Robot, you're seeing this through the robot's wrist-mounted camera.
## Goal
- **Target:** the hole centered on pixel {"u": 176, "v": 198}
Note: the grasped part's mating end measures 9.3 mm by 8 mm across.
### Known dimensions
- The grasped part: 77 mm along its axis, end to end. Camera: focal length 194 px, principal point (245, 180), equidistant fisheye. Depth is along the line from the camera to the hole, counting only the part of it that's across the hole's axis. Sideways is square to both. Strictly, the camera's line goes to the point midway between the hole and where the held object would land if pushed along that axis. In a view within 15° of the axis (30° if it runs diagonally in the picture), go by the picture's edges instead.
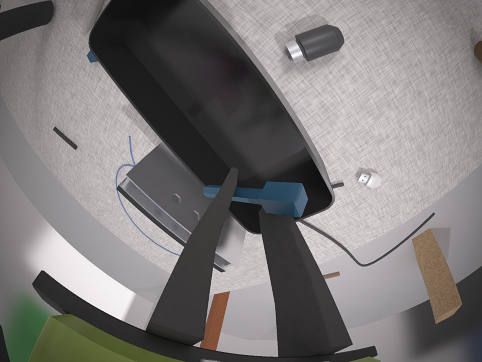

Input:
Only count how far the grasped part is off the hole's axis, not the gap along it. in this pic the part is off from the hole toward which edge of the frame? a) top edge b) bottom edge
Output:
b

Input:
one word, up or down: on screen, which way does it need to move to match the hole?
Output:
up

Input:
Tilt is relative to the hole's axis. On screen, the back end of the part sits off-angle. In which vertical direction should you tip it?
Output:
Up

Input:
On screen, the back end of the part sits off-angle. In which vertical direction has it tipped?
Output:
Down

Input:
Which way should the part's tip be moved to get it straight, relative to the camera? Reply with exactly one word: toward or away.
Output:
toward
